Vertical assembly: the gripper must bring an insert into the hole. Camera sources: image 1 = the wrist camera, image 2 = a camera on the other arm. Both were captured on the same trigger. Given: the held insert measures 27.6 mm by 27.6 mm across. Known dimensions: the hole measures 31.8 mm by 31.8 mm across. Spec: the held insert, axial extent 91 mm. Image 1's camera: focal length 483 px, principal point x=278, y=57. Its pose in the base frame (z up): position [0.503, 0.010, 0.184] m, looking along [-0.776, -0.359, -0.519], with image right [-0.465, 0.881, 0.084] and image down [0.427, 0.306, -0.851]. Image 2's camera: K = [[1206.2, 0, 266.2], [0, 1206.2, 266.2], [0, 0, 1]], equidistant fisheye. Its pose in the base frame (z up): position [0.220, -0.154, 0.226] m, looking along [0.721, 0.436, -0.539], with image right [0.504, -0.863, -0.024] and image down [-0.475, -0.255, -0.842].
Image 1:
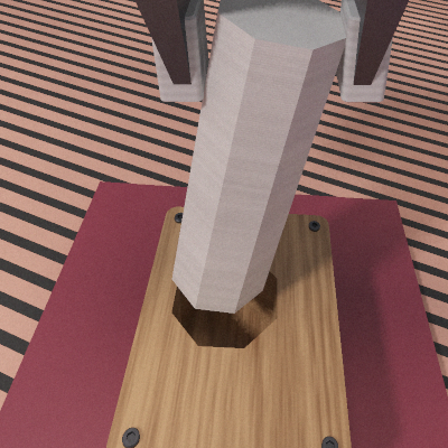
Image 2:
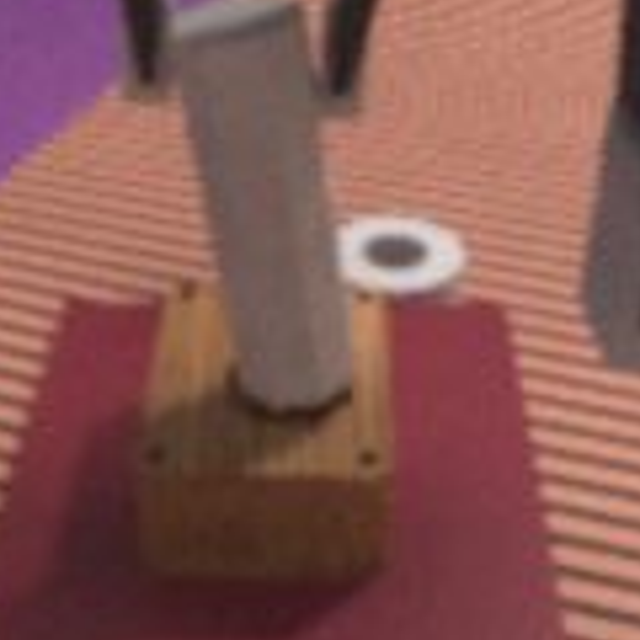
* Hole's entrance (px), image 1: x=226, y=295
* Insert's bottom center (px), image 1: x=219, y=268
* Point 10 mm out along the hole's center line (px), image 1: x=227, y=275
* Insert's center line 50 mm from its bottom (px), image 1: x=248, y=150
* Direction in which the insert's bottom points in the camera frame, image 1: [-0.21, 0.83, 0.51]
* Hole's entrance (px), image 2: x=288, y=383
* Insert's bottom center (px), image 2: x=299, y=369
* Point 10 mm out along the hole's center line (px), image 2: x=288, y=351
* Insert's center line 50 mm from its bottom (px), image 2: x=267, y=189
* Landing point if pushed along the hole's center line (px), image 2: x=299, y=393
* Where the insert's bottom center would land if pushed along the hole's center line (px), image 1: x=219, y=283
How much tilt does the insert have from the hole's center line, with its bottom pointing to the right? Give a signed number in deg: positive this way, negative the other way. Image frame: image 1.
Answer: -7.5
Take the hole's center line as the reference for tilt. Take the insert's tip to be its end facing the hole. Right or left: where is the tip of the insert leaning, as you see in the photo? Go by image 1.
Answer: left
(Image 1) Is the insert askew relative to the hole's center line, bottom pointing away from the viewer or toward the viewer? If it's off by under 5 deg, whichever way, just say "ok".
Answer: ok
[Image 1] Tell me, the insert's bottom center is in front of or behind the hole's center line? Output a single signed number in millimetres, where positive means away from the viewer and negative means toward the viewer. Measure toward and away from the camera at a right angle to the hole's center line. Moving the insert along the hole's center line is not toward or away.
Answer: 4
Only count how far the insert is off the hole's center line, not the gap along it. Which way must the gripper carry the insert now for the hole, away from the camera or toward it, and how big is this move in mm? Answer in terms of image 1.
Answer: Toward the camera, 4 mm.
